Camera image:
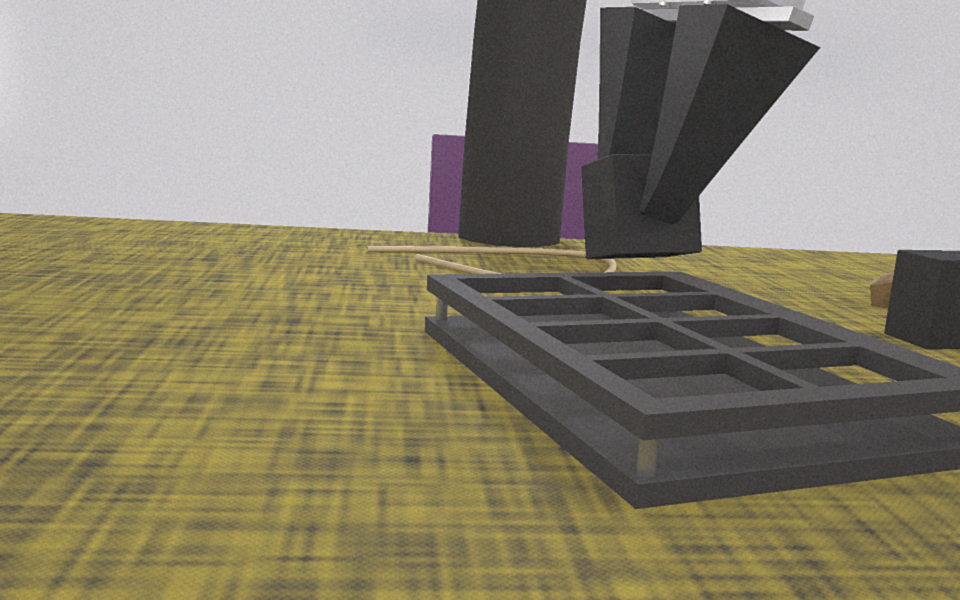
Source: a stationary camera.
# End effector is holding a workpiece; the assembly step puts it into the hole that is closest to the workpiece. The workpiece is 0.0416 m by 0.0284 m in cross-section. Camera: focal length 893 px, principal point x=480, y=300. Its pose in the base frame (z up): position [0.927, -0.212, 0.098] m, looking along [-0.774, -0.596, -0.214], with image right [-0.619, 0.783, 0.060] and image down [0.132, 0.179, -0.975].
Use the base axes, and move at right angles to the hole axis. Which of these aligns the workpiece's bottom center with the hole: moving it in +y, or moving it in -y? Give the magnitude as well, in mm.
0.9 mm +y
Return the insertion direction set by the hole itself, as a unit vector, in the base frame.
[0.00, 0.00, -1.00]
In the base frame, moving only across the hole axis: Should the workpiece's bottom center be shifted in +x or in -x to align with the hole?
+x
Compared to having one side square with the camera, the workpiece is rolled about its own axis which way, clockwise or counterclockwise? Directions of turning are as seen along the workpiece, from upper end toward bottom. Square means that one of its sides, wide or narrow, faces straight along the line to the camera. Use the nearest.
counterclockwise
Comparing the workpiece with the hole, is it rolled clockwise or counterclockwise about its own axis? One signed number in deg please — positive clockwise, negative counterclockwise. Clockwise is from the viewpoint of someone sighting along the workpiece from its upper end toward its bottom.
0
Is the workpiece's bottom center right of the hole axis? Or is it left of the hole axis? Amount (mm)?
1.1 mm right
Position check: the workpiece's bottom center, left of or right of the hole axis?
right
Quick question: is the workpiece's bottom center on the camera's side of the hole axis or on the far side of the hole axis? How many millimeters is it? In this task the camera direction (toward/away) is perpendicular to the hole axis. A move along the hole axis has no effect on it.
Hard to tell from this view: probably between 4.0 mm to the camera's side and 6.0 mm to the far side. A closer look or another angle would help.
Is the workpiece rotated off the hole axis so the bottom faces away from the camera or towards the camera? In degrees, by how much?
12° towards
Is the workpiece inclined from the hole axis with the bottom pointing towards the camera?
yes
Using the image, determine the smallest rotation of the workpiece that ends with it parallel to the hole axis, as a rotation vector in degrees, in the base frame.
[-13, 7, 0]
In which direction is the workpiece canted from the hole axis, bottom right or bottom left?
right
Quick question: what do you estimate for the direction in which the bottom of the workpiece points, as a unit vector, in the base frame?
[0.12, 0.23, -0.97]
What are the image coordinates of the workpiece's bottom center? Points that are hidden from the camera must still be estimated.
x=643, y=256
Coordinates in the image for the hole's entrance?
x=637, y=284
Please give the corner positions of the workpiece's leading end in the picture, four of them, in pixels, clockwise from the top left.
x=587, y=259, x=618, y=254, x=700, y=252, x=665, y=257
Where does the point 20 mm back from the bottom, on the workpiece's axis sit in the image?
x=640, y=210
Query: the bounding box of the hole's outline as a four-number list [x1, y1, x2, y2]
[569, 275, 708, 293]
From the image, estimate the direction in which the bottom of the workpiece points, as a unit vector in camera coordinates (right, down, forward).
[0.05, 1.00, -0.02]
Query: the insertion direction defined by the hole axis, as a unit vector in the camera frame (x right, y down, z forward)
[-0.06, 0.97, 0.21]
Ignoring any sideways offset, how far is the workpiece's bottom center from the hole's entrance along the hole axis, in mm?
11.9 mm
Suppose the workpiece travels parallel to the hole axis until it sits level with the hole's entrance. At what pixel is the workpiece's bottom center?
x=640, y=282
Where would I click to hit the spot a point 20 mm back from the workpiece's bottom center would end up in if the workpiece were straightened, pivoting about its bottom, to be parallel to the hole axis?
x=647, y=210
